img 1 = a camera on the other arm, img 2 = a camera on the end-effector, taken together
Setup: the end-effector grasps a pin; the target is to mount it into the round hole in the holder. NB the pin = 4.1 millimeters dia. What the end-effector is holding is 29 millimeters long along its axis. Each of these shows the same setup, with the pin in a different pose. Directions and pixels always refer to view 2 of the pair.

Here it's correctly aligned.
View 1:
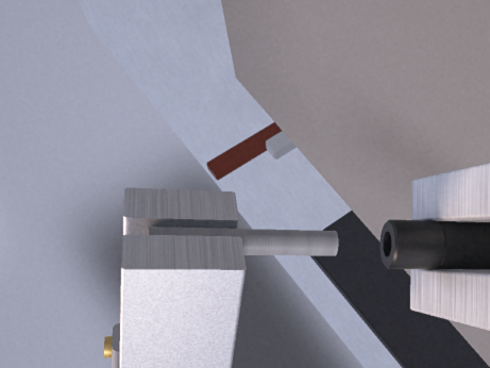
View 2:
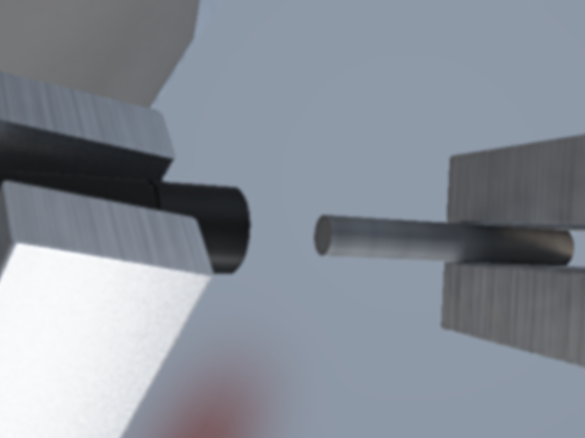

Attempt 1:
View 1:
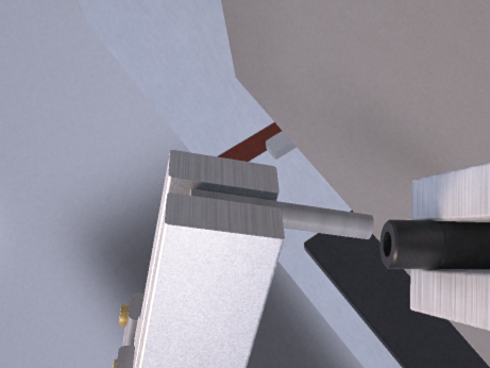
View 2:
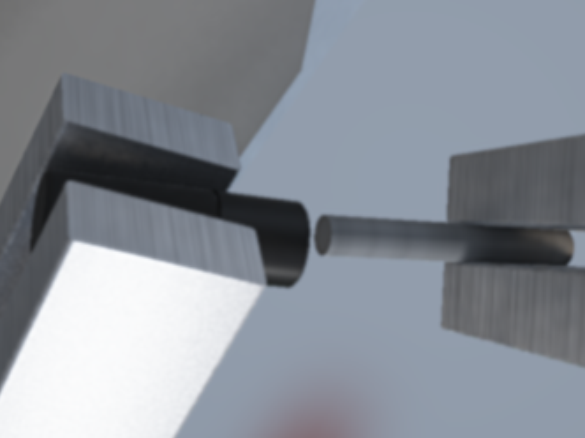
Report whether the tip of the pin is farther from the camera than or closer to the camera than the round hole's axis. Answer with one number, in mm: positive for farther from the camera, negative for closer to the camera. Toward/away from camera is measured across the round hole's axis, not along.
3

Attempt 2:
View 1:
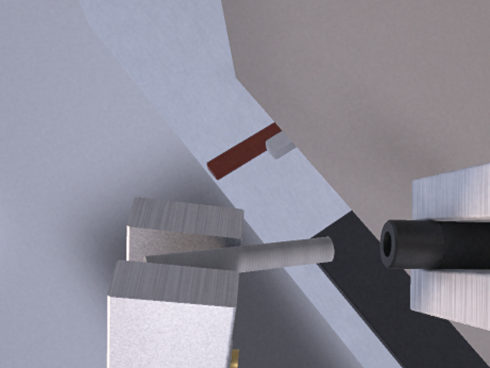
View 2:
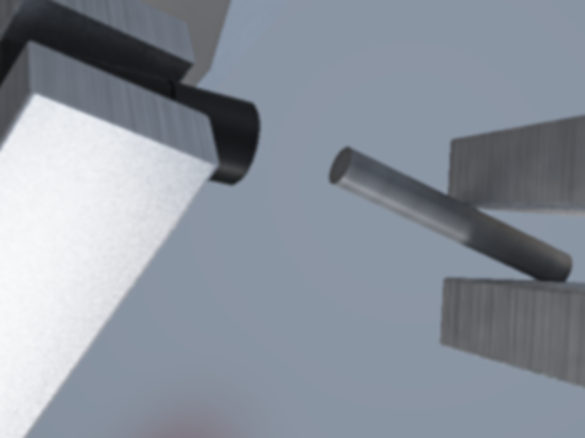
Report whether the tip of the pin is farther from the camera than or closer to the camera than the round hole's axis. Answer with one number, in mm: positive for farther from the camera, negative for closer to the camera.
-1

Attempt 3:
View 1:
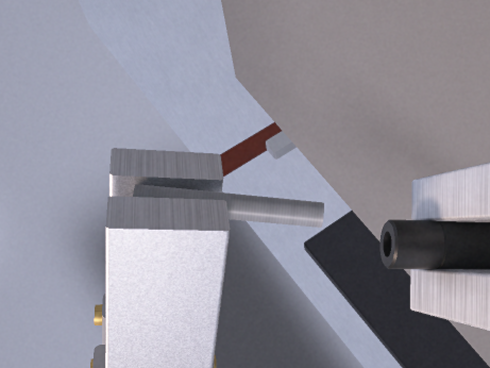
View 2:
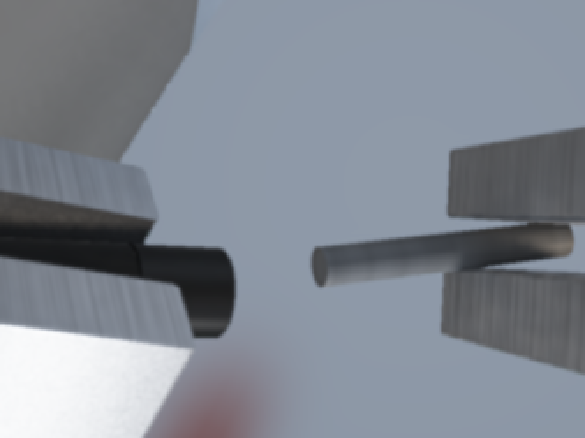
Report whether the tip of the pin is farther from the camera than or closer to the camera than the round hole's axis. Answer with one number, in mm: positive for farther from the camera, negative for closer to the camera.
4

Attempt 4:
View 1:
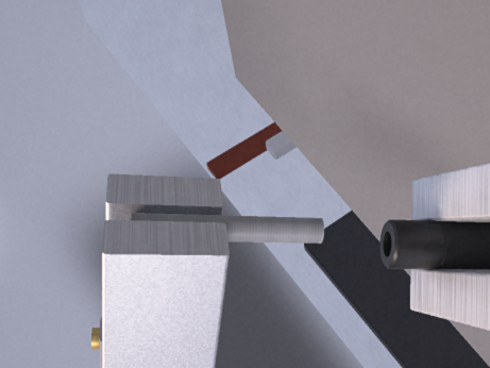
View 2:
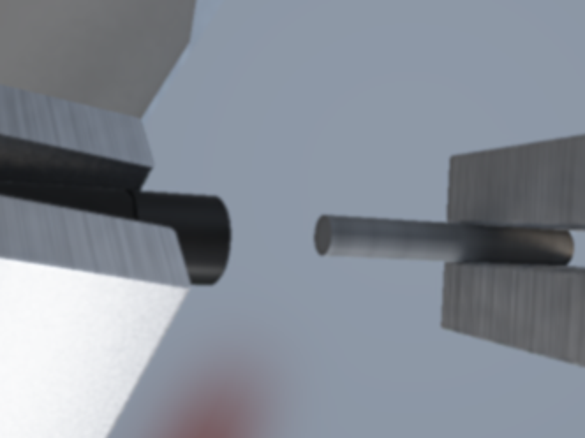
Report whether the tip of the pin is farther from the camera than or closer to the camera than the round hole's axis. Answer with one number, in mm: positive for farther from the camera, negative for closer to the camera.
2

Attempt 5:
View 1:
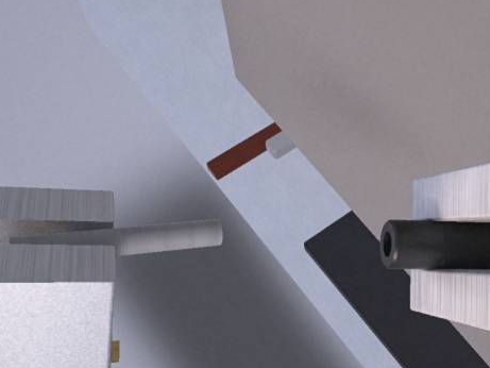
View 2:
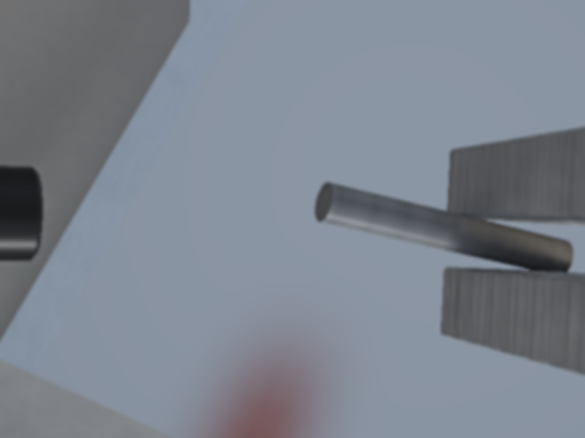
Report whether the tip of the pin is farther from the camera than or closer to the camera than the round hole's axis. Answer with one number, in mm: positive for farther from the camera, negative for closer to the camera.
1
